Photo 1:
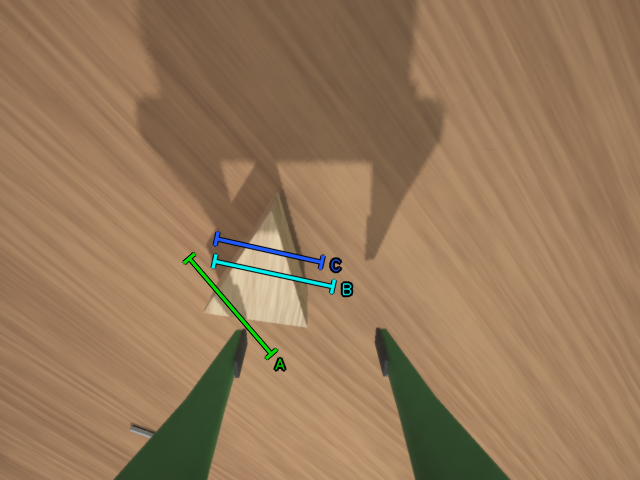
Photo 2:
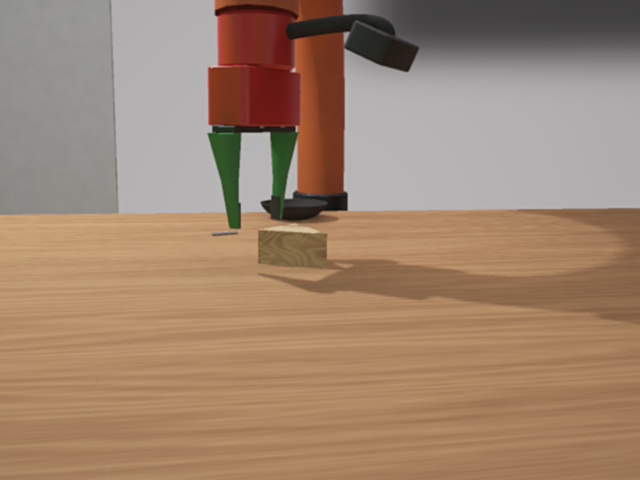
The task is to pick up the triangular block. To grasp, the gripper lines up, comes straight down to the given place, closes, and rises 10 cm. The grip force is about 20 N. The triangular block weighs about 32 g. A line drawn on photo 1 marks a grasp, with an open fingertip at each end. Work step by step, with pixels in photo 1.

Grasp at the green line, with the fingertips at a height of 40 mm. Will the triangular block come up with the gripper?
Open fingertips: (189, 258) and (271, 353)
Way in: clear.
Between the pads: nothing. They close 7 mm short of it.
Answer: No
